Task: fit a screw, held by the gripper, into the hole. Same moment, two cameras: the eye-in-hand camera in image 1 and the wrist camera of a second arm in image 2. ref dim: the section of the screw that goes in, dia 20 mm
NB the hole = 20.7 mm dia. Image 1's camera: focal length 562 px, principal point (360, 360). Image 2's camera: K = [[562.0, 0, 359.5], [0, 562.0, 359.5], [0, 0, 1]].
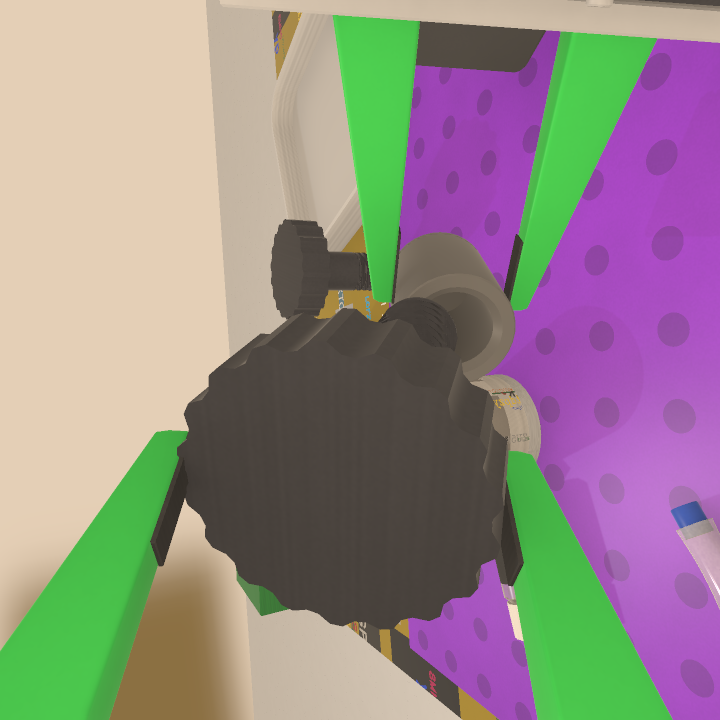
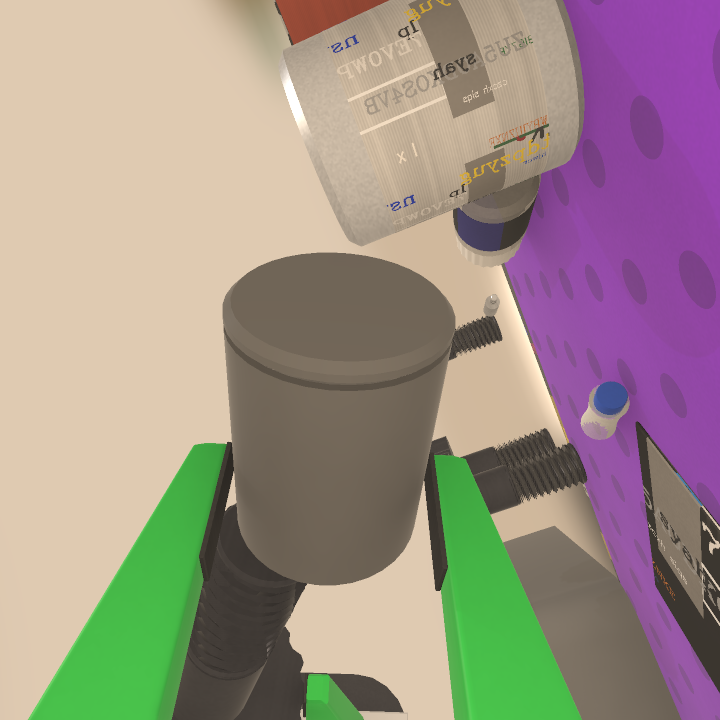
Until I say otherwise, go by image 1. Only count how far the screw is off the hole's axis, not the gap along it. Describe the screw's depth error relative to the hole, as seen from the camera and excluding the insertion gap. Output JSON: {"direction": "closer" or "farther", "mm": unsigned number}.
{"direction": "closer", "mm": 5.3}

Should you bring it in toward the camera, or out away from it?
Out away from it

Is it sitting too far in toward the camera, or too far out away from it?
Too far in toward the camera

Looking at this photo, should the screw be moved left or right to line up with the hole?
It should be moved right.

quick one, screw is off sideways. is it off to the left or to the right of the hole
to the left

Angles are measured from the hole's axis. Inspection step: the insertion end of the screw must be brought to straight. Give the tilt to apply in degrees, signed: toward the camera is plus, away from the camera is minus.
8°

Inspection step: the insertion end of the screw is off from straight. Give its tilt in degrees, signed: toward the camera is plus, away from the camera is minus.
-8°

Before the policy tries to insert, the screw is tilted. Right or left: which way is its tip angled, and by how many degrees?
Right, 14 degrees

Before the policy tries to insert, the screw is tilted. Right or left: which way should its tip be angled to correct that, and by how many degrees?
Left, 14 degrees

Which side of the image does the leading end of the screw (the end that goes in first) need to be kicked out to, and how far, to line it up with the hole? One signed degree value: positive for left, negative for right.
14°
